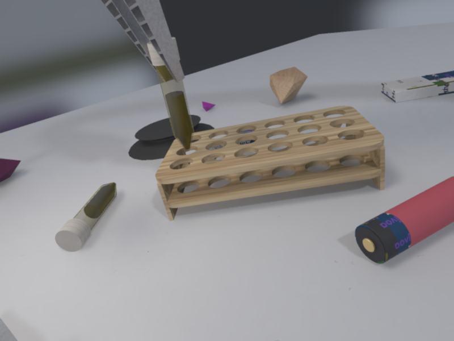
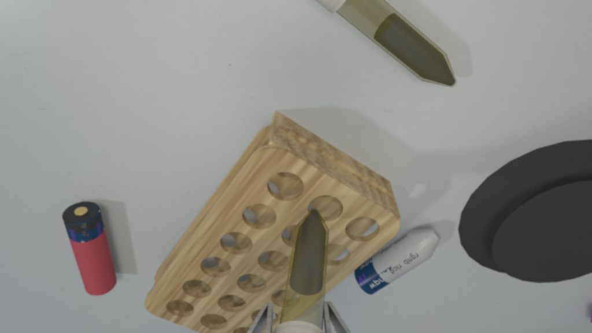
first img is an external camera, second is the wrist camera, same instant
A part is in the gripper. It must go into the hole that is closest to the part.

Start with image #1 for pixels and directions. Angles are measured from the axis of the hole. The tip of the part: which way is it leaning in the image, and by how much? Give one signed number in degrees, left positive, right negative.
2°
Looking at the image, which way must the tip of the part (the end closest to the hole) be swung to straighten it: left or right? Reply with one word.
right
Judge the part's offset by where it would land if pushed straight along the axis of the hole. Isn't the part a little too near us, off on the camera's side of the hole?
Yes
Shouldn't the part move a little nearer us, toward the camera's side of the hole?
No
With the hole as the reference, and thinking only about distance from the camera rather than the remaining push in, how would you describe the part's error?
Closer to the camera than the target
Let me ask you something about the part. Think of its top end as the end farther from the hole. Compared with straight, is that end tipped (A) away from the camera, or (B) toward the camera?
B
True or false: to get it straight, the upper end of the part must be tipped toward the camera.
False
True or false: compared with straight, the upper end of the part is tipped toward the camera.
True
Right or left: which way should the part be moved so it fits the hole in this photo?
left
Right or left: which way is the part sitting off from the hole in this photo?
right
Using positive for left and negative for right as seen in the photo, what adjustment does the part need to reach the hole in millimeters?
+1 mm
